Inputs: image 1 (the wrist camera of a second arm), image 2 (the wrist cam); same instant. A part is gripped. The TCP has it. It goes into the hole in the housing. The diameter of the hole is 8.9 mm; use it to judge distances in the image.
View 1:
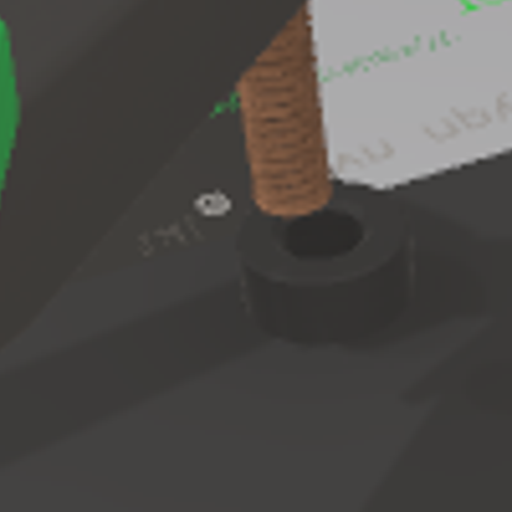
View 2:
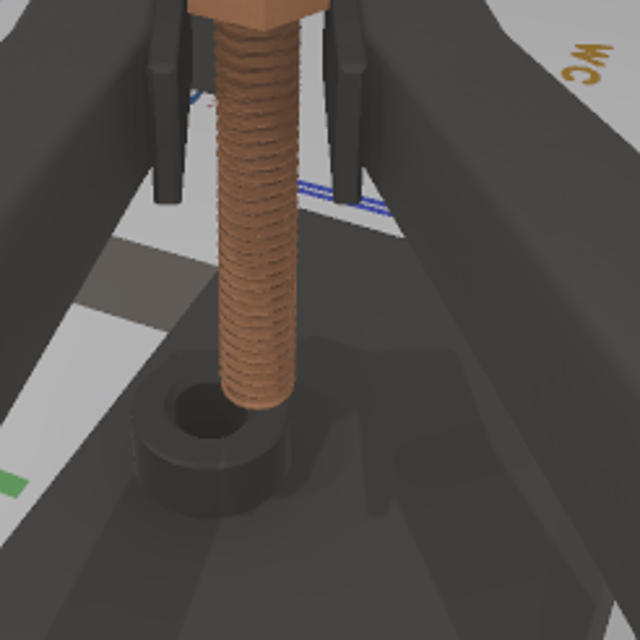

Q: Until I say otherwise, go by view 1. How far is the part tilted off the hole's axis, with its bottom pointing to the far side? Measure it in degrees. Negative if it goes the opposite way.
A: 0.0
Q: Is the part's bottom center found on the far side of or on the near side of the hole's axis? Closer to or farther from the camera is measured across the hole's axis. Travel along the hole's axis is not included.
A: Near side
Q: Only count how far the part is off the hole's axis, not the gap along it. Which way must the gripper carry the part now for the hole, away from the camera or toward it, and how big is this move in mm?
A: Away from the camera, 9 mm.
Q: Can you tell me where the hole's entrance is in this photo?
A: (321, 228)
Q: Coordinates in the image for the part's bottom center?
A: (293, 195)
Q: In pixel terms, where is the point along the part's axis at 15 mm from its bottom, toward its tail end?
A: (276, 67)
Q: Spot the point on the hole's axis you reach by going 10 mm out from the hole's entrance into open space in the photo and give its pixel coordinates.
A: (311, 150)
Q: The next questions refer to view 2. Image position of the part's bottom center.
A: (257, 384)
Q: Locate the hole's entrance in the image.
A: (210, 403)
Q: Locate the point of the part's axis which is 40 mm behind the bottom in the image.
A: (257, 57)
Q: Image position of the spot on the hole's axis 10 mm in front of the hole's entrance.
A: (209, 338)
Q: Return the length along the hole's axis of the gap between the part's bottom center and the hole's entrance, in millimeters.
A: 11 mm
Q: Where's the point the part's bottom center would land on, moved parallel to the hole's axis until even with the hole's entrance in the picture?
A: (257, 458)
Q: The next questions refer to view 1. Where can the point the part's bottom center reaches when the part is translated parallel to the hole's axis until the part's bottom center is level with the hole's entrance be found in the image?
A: (305, 284)
